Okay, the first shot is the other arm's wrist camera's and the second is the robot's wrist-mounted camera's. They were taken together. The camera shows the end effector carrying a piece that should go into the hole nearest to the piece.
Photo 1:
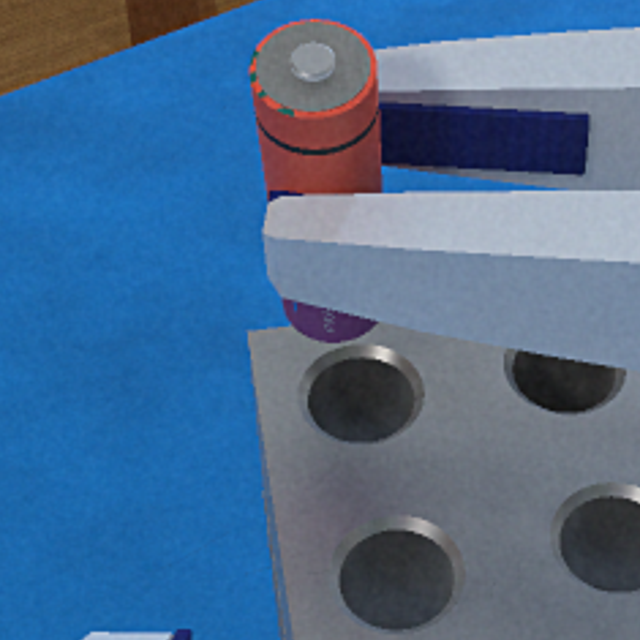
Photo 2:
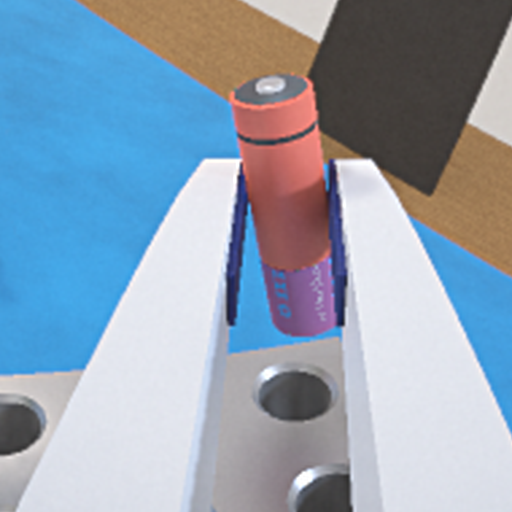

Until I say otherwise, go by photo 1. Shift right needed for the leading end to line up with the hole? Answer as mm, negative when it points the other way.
3.2

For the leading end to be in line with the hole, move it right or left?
Right

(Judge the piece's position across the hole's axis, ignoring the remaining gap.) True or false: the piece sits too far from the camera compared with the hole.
True

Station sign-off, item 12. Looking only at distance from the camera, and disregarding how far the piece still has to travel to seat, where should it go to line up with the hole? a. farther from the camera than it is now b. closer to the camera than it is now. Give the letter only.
b

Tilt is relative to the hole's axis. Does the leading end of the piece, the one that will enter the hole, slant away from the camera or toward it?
away

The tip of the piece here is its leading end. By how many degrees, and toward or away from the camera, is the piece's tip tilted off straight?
8 degrees, away from the camera.
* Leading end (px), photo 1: (335,299)
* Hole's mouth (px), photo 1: (361,393)
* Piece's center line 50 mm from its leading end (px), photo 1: (313,65)
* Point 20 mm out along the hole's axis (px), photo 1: (359,305)
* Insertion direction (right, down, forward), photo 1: [-0.06, 0.64, 0.77]
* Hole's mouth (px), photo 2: (295,391)
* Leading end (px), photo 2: (307,315)
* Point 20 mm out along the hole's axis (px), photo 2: (297,321)
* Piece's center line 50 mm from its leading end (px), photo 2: (270,88)
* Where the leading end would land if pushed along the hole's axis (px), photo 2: (304,379)
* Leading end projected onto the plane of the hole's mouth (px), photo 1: (338,380)

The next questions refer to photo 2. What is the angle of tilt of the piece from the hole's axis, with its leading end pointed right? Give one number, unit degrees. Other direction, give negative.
8

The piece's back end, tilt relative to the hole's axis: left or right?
Left
